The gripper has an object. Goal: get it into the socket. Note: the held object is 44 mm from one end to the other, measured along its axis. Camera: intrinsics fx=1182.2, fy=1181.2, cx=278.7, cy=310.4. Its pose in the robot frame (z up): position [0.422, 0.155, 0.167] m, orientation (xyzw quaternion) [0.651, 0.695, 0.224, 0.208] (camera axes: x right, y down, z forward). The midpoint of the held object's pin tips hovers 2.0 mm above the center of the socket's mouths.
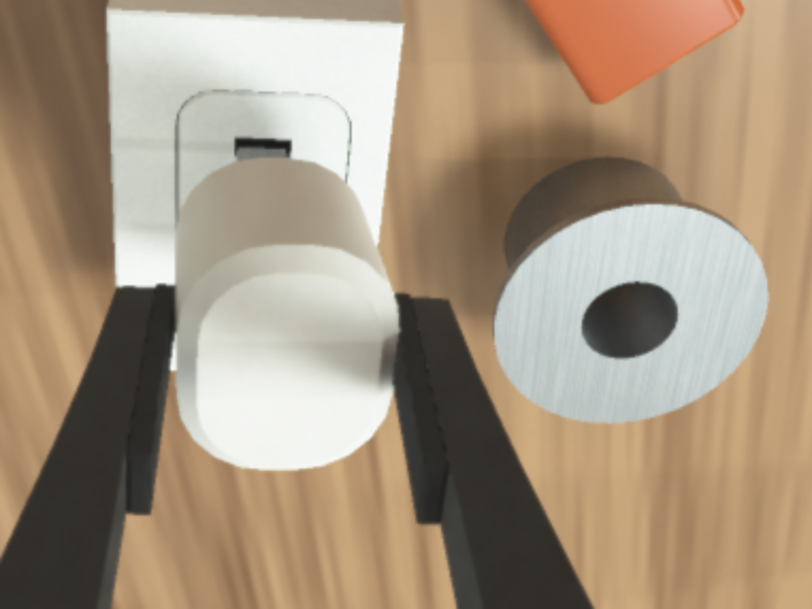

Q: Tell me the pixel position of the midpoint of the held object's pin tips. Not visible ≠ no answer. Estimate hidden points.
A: (258, 196)
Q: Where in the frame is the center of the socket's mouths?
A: (261, 189)
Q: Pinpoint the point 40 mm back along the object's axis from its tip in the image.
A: (285, 352)
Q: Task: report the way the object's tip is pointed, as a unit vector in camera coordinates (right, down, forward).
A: [-0.08, -0.49, 0.87]
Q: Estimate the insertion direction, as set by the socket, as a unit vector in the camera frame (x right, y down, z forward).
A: [0.00, -0.58, 0.81]
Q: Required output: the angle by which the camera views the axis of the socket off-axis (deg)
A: 29.7 deg
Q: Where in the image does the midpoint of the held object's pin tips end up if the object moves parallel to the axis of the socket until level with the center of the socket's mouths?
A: (259, 189)
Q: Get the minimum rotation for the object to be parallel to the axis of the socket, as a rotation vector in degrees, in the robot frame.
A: [4, 6, 0]
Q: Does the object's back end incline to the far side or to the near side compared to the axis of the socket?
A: Near side
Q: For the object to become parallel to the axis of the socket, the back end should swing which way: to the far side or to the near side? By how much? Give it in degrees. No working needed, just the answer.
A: Far side, 6.1 deg
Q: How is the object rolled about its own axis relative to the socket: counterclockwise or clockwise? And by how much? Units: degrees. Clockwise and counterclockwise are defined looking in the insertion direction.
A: 0.0 deg
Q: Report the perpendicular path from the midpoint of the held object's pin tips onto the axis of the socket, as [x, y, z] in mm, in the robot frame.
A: [0.0, 0.3, 0.0]
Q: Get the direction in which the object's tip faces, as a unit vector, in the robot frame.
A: [0.11, -0.07, -0.99]
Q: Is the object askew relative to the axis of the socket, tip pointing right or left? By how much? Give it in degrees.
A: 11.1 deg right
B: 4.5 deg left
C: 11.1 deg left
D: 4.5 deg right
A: B
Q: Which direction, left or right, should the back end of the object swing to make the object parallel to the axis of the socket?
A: Left
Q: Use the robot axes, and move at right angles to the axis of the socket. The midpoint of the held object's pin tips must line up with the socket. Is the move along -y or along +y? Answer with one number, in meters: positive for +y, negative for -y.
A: 0.0003
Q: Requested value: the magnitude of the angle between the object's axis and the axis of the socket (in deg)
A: 7.6 deg
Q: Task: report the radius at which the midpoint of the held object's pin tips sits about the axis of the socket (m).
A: 0.0003 m
